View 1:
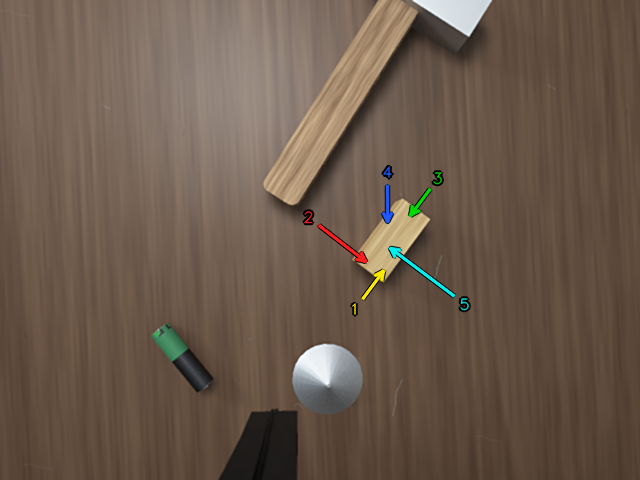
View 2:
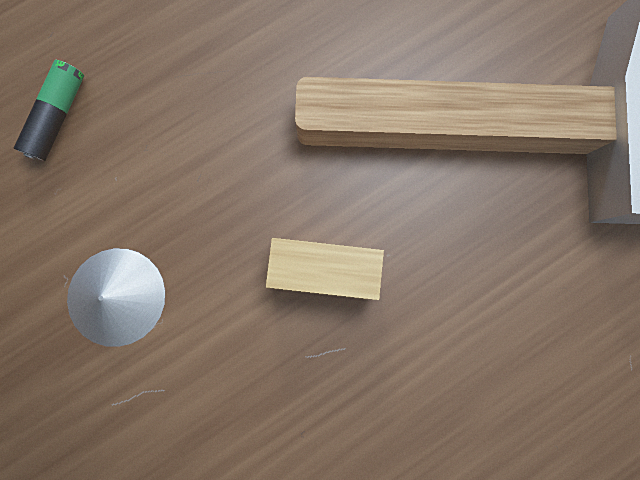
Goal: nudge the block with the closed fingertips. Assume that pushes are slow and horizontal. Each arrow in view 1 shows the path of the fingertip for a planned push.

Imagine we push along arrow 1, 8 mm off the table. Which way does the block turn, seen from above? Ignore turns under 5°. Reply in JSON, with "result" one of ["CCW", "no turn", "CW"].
{"result": "CCW"}
